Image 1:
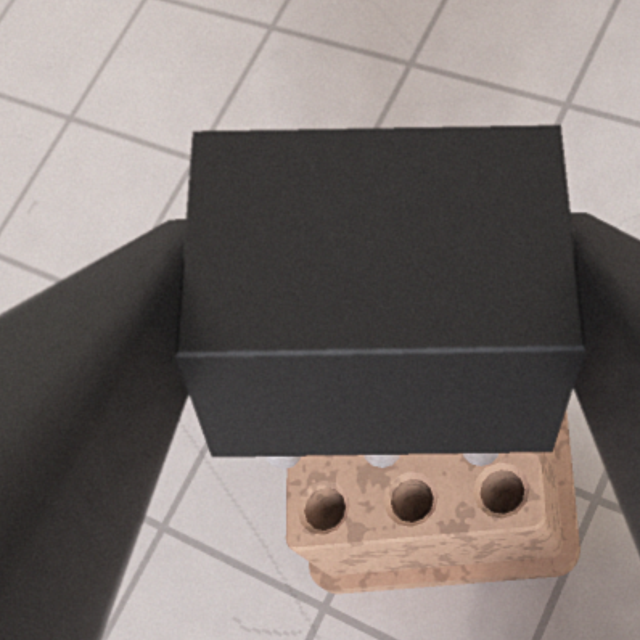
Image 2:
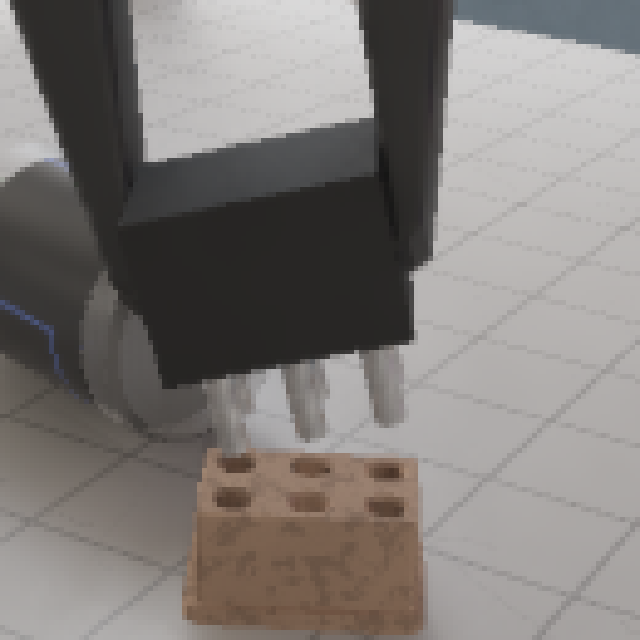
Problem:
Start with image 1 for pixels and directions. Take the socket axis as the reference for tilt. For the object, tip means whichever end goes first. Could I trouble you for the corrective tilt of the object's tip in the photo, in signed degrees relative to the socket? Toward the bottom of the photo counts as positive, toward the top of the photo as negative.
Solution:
-3°
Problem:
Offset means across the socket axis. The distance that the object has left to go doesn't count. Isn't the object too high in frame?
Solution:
Yes
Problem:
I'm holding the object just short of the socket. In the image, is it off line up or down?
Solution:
up
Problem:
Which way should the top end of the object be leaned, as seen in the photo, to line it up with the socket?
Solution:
Left
